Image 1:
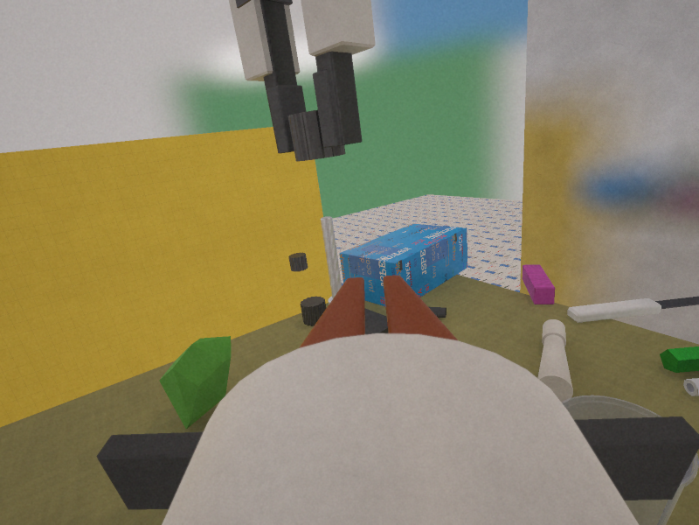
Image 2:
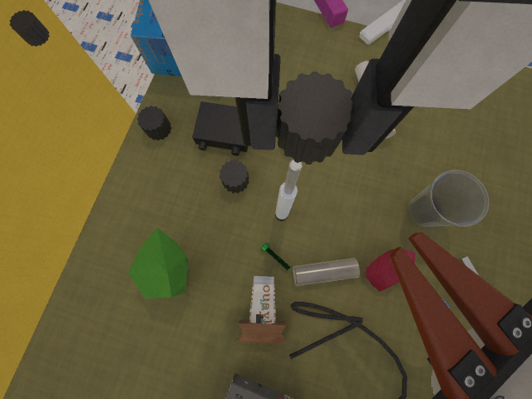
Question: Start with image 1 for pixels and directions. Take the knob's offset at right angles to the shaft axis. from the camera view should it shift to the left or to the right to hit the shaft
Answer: to the left

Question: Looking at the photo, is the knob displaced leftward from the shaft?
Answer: No

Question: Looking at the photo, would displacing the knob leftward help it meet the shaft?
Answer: Yes
